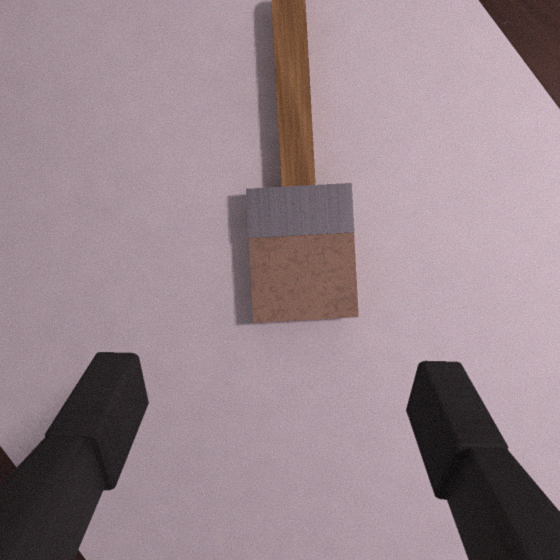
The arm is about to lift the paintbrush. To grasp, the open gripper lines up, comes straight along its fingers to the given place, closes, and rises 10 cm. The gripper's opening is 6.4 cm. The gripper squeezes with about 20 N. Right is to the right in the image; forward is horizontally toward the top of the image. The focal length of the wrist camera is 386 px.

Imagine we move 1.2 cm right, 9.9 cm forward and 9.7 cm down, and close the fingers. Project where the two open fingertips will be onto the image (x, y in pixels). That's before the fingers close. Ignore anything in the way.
(237, 126) and (368, 129)

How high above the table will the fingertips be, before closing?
2.7 cm

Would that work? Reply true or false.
false
